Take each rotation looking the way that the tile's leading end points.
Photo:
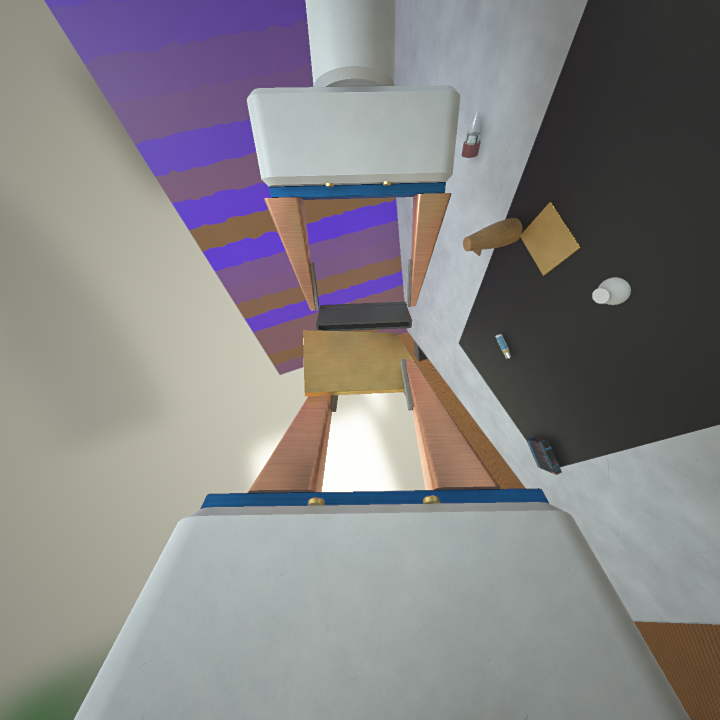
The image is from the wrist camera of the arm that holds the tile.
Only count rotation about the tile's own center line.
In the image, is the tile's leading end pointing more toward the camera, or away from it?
away
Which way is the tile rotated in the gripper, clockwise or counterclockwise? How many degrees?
clockwise, 11°
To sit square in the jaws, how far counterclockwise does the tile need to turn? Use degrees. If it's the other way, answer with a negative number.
11
